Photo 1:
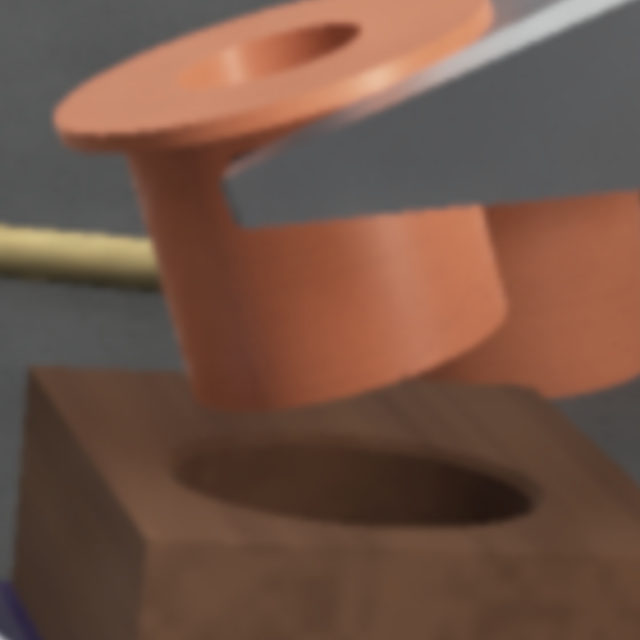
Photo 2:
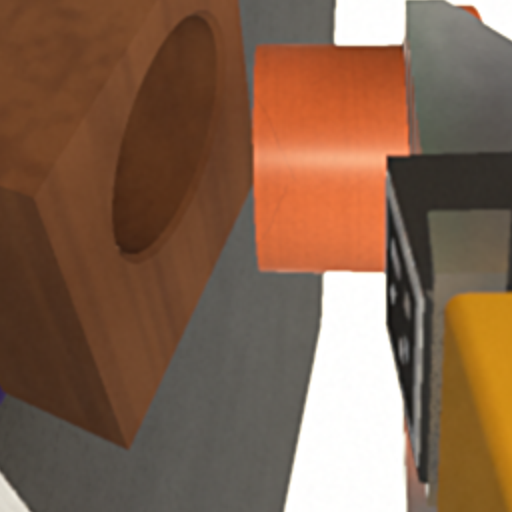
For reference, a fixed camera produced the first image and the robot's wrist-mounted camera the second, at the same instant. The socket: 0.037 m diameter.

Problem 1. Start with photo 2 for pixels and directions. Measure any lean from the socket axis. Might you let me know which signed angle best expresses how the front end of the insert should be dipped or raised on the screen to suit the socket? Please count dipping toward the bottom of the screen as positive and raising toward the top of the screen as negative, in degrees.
-17°

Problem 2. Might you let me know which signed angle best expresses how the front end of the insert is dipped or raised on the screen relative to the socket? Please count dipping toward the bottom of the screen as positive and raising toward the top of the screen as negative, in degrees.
+17°

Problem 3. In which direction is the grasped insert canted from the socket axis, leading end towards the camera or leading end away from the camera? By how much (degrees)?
towards, 12°

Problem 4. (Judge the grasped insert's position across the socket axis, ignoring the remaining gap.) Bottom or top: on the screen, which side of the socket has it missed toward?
top

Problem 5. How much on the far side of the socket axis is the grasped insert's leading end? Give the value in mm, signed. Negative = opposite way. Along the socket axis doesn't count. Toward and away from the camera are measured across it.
1.4

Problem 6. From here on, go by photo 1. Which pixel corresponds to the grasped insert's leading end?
[348, 350]

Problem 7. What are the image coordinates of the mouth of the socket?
[352, 478]

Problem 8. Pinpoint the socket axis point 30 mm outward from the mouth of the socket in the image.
[382, 182]

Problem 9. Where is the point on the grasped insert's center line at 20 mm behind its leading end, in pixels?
[297, 159]

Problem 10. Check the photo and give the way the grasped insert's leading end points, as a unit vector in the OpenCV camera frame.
[0.28, 0.88, 0.39]

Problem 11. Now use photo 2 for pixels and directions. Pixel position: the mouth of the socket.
[174, 135]

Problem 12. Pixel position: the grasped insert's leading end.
[259, 155]

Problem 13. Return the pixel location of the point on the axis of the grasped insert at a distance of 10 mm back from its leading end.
[328, 155]

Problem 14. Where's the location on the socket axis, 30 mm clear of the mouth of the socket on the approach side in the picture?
[369, 197]

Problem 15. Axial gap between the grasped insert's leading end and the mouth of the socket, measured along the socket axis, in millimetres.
13.0 mm

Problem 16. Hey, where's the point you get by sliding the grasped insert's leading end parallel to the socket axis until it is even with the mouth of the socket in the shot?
[179, 130]

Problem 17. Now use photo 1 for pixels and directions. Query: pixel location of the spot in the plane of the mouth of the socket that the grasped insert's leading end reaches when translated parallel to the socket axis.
[336, 476]

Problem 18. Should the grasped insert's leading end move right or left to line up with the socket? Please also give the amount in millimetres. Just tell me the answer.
right, 1.7 mm

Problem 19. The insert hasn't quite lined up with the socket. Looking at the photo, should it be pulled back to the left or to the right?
It should be pulled back to the right.
